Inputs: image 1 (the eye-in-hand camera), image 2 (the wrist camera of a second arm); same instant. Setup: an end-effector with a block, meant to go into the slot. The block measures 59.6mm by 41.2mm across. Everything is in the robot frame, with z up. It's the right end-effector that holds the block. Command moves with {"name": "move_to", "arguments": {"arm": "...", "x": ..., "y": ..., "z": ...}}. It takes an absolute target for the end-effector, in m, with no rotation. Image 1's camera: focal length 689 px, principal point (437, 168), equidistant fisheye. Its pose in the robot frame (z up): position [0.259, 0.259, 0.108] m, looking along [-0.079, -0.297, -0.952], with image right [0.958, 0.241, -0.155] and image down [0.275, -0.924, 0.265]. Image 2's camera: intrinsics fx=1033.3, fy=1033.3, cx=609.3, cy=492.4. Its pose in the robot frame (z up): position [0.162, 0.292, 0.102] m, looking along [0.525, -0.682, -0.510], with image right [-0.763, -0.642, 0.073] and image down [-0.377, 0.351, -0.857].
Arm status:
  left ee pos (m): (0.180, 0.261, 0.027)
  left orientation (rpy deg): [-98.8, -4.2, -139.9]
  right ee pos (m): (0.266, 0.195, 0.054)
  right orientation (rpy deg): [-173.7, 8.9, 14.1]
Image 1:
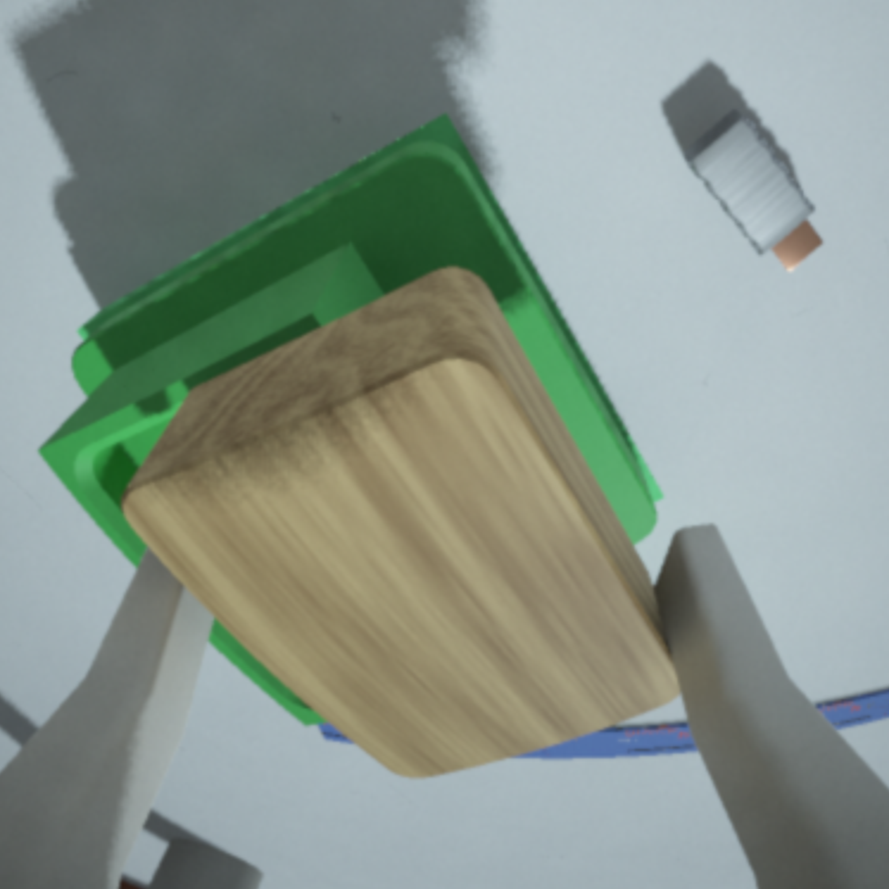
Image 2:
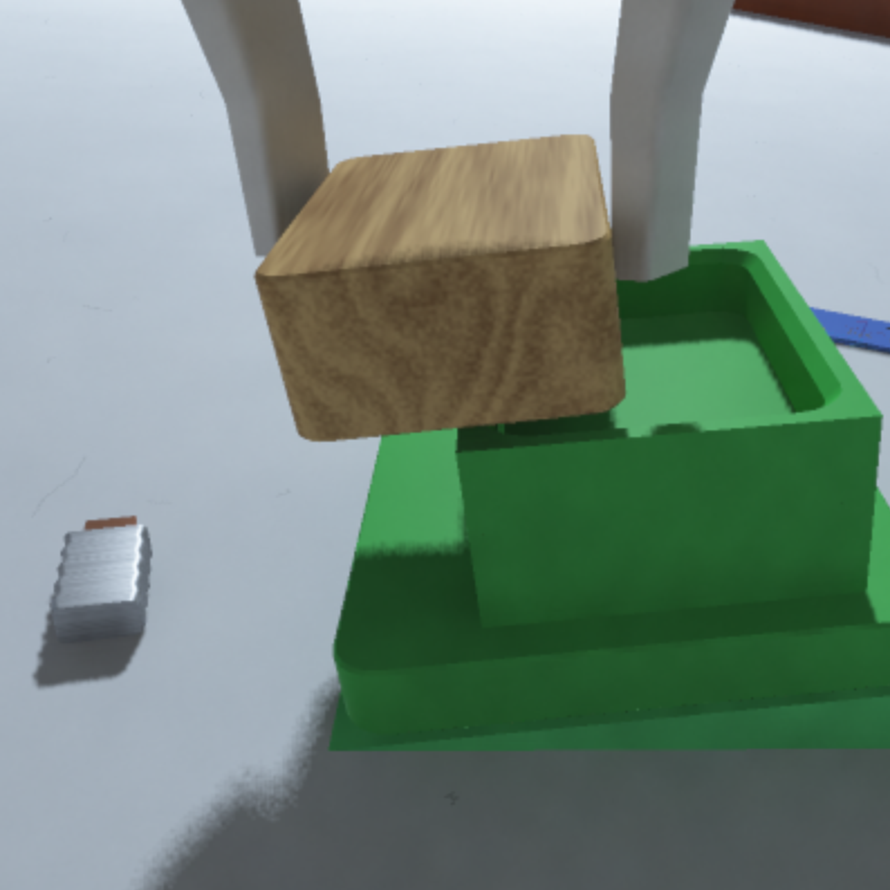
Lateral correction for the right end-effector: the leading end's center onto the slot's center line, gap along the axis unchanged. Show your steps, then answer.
Now at (0.266, 0.195, 0.054)
Move by (-0.014, -0.021, 0.003)
x: 0.266 - 0.014 = 0.252
y: 0.195 - 0.021 = 0.174
z: 0.054 + 0.003 = 0.057
So: {"name": "move_to", "arguments": {"arm": "right", "x": 0.252, "y": 0.174, "z": 0.057}}

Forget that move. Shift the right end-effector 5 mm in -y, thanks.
{"name": "move_to", "arguments": {"arm": "right", "x": 0.266, "y": 0.190, "z": 0.054}}

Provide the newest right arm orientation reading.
[-173.7, 8.9, 14.1]
